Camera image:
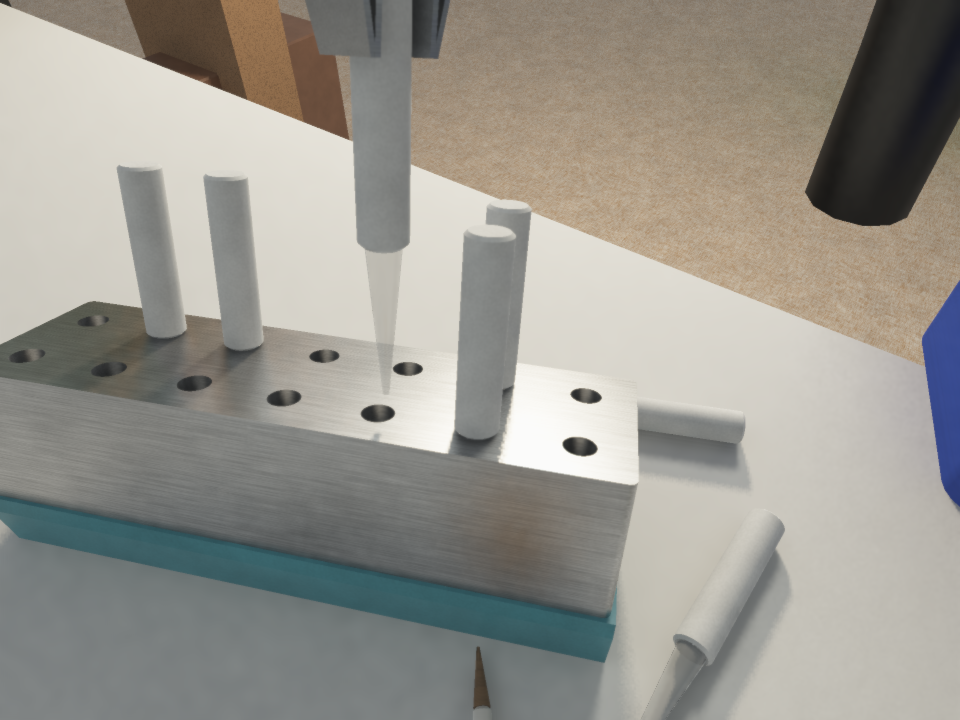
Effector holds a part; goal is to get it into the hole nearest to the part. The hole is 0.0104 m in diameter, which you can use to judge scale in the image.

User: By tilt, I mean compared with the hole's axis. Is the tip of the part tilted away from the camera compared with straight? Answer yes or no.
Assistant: yes

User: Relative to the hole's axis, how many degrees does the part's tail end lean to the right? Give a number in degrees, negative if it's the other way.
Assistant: -1

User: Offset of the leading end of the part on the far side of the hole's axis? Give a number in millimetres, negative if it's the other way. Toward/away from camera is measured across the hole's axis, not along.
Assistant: -3

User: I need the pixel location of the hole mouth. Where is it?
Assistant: (378, 413)

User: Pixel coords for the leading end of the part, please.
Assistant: (386, 393)

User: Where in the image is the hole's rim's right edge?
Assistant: (395, 412)

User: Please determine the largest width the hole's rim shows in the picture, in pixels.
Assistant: 35

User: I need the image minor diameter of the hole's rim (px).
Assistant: 18

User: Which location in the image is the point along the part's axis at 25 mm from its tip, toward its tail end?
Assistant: (384, 318)

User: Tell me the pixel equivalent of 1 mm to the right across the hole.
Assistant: 3.4

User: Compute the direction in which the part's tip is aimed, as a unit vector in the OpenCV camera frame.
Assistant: [-0.07, 0.83, 0.55]

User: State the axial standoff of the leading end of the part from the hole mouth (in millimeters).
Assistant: 9

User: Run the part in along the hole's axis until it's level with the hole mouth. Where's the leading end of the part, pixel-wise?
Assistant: (386, 418)

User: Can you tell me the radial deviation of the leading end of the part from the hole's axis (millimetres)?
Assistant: 4
